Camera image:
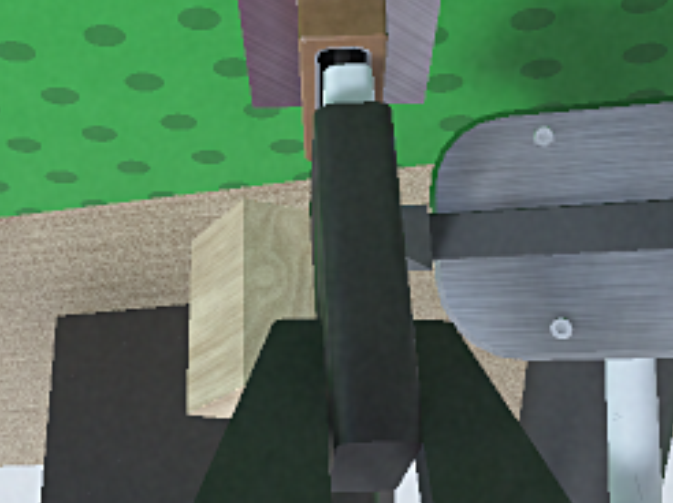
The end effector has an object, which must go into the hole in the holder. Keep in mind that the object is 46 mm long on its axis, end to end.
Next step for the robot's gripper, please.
Roll the object 2° counterclockwise, as seen from its rear end. Then guide it straight in.

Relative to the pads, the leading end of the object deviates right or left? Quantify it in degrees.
Left, 2°

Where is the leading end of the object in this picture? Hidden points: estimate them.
[343, 120]

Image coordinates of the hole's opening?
[342, 106]

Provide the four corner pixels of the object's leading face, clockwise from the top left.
[324, 64], [372, 62], [358, 166], [318, 168]

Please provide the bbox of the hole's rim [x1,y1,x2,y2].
[318, 48, 367, 154]

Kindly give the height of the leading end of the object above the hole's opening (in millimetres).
2.1 mm

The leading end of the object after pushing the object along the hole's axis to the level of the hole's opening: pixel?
[342, 106]
